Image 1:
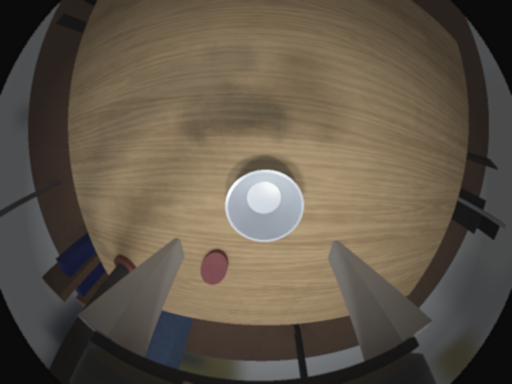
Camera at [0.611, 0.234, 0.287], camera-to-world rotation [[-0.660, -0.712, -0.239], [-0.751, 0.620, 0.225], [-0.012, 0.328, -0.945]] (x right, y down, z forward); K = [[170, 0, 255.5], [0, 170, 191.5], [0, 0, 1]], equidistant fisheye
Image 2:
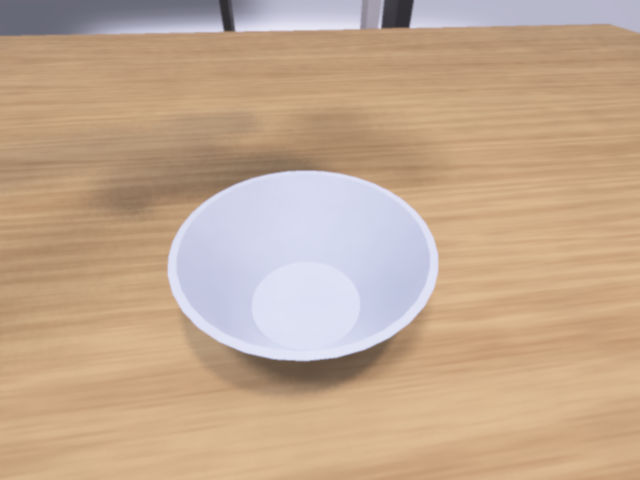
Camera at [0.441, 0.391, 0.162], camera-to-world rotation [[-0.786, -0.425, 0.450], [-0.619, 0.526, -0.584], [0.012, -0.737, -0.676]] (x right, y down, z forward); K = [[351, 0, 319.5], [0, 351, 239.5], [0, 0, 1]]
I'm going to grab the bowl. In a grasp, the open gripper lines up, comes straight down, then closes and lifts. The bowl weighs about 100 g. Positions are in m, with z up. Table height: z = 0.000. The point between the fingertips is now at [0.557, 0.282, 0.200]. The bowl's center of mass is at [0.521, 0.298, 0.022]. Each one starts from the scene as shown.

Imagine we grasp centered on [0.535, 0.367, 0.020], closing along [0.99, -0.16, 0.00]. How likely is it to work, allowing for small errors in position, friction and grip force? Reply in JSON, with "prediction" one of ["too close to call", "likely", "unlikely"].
{"prediction": "unlikely"}

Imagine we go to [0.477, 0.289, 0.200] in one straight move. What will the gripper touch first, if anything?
Nothing

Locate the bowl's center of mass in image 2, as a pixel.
[305, 279]

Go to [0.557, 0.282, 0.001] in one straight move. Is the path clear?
No.
